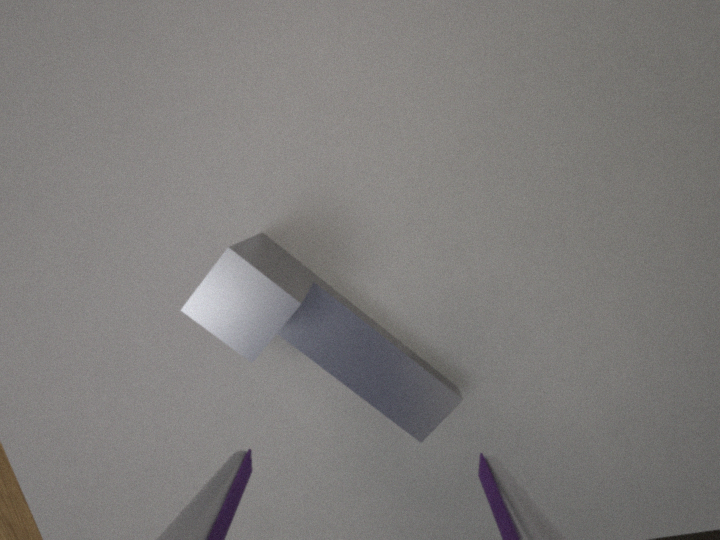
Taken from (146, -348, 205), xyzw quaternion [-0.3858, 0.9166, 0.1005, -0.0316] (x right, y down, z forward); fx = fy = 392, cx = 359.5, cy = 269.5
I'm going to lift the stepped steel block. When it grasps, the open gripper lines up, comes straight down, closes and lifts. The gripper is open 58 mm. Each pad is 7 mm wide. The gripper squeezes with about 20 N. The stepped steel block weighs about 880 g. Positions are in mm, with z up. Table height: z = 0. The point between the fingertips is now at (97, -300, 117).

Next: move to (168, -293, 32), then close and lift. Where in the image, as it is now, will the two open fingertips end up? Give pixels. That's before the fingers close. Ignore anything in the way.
(179, 238) and (308, 240)

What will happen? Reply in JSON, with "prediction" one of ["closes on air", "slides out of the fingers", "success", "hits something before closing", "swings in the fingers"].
{"prediction": "slides out of the fingers"}

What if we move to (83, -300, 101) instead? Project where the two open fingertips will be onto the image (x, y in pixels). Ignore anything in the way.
(302, 453) and (495, 457)

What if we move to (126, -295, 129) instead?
(126, 425) and (391, 429)

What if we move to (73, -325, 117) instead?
(389, 461) and (619, 465)
